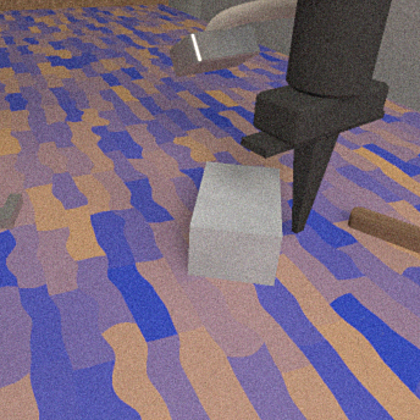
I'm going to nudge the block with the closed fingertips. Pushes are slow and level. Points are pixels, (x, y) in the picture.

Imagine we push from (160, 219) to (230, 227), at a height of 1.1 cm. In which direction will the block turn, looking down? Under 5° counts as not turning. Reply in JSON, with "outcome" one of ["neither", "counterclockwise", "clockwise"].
{"outcome": "neither"}
